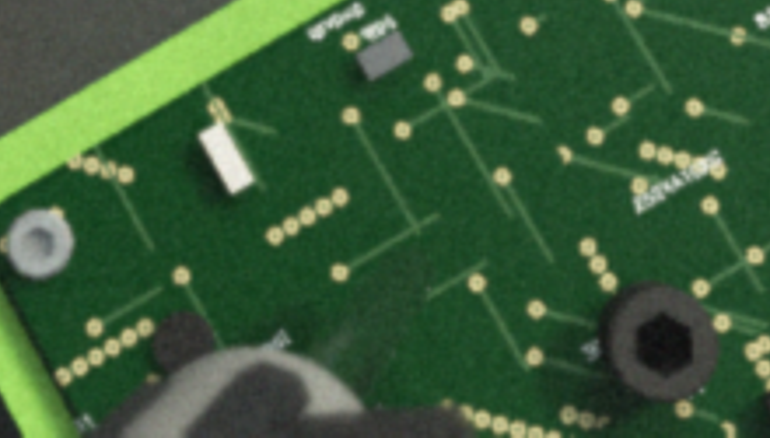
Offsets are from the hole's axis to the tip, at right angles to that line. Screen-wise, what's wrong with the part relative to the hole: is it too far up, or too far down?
It's too far up on the screen.
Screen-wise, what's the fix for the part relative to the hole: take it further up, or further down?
Take it further down on the screen.
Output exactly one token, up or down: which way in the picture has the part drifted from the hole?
up
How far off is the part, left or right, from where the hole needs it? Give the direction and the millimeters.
23.5 mm left
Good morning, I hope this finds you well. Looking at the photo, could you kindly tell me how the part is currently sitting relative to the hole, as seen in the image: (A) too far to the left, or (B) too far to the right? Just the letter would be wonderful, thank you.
A
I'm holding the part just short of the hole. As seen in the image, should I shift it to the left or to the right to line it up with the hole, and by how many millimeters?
To the right, 23.5 mm
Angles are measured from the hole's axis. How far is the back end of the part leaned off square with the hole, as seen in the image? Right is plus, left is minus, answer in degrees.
-10°
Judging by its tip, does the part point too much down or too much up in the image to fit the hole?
up
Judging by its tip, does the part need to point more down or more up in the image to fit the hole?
down
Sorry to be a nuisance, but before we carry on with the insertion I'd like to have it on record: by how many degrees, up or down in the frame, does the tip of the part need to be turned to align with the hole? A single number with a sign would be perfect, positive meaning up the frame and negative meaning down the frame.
-5°
